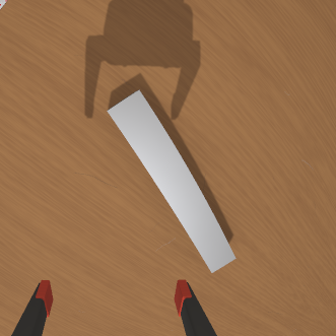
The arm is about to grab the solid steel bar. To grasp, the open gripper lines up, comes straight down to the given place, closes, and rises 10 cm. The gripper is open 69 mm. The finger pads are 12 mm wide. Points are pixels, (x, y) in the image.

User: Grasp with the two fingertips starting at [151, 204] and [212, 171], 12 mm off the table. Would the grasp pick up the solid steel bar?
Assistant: Yes
